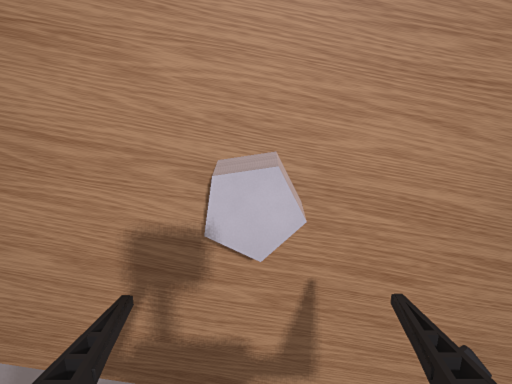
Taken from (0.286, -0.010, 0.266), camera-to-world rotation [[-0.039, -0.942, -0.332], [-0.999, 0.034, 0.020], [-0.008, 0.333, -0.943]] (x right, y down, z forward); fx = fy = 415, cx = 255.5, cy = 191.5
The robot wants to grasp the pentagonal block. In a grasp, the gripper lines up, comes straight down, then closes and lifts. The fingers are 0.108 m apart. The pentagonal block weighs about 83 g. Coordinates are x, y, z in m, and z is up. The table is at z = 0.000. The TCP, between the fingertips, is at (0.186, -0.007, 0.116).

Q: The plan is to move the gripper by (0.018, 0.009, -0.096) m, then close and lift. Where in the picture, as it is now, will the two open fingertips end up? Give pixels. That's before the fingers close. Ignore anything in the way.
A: (158, 186) and (331, 185)

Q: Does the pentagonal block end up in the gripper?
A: Yes.
